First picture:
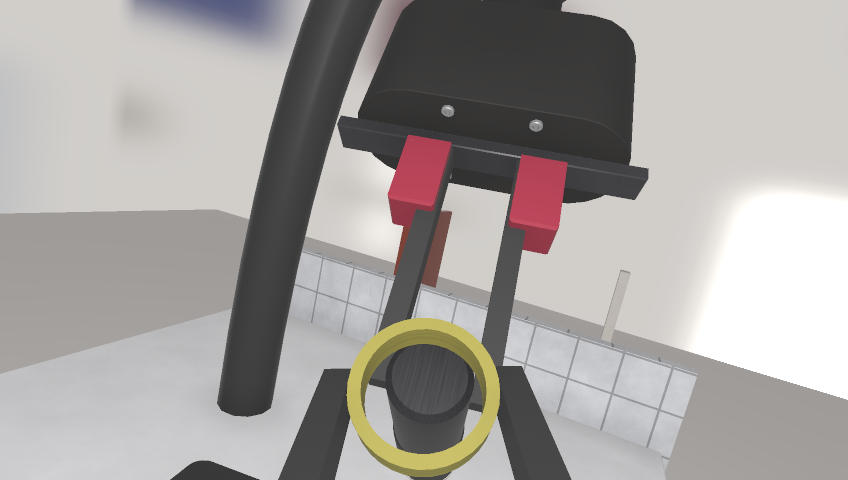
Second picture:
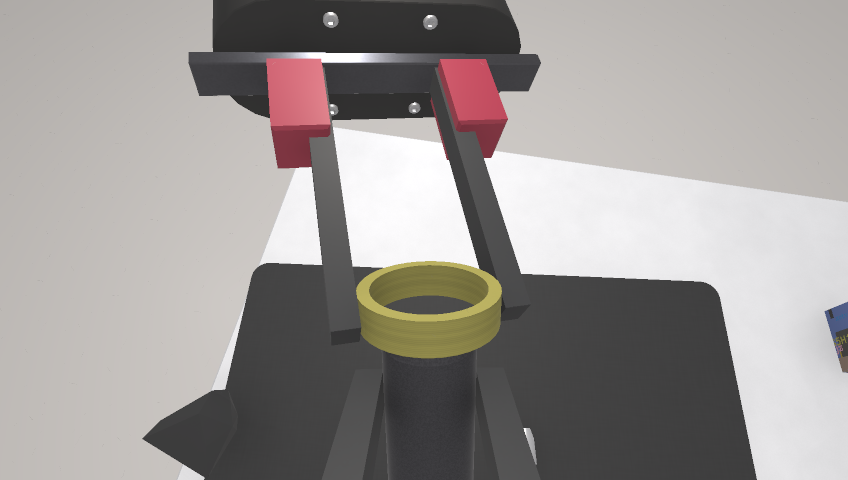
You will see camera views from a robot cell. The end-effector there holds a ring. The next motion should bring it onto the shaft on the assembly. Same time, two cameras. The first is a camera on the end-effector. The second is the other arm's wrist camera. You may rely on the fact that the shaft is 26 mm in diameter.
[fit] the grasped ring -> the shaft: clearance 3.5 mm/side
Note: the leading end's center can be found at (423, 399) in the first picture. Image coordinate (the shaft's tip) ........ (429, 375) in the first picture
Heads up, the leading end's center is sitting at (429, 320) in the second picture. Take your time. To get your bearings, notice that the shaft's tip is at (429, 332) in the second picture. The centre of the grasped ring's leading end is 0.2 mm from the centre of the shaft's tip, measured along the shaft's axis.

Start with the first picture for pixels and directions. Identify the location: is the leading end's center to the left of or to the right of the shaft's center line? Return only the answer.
Left

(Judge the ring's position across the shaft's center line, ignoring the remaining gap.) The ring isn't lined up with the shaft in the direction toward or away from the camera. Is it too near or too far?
Too near
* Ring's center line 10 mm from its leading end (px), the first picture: (423, 387)
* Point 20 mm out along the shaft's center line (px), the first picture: (430, 348)
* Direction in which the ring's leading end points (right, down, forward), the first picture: [-0.01, 0.57, 0.82]
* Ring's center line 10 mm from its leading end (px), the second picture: (428, 287)
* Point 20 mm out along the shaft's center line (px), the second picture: (428, 263)
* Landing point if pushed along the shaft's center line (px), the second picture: (429, 320)
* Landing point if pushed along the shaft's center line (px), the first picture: (423, 399)

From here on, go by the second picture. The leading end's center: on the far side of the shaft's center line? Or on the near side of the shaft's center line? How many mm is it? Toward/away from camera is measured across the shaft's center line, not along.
7 mm to the far side

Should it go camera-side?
Yes.
